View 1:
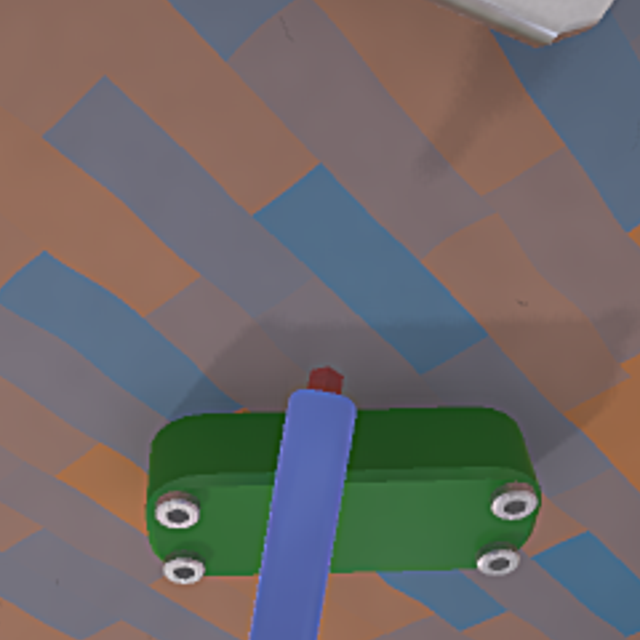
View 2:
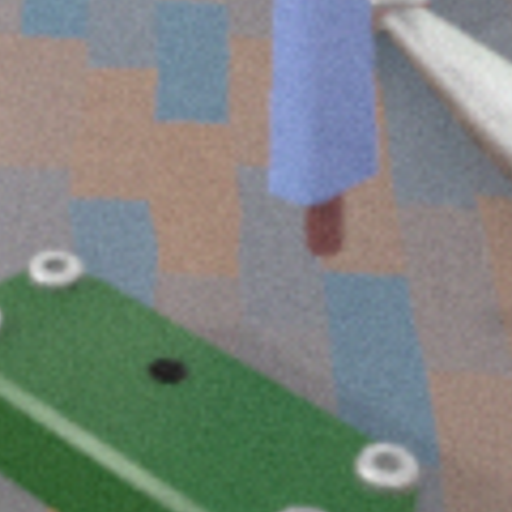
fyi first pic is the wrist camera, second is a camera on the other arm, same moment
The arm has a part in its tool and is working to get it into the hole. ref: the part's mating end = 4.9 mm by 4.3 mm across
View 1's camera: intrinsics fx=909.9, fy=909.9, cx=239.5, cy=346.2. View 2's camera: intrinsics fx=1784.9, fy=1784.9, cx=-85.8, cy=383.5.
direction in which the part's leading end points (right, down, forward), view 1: [0.18, -0.64, 0.74]
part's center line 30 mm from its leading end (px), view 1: (293, 570)
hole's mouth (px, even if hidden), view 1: (322, 516)
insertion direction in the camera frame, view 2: [0.01, 0.77, 0.64]
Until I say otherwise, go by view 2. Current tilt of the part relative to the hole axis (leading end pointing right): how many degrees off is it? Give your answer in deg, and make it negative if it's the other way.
+8.8
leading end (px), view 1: (325, 379)
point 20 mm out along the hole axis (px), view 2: (183, 233)
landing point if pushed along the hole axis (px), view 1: (324, 368)
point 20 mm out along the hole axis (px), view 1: (334, 633)
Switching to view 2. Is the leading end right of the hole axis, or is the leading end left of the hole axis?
right
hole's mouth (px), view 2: (168, 371)
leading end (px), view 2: (324, 248)
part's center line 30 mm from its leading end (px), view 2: (322, 24)
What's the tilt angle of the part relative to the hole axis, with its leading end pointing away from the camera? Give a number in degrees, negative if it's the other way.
-7.4
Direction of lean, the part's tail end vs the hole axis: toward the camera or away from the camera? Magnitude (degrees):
away, 7.4°
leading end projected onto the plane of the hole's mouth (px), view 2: (322, 261)
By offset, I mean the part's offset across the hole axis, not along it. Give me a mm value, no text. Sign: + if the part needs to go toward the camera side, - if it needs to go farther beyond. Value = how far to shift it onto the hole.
26
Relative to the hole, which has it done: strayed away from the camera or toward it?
away
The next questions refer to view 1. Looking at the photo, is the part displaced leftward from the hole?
No
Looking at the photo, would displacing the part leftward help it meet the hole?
Yes
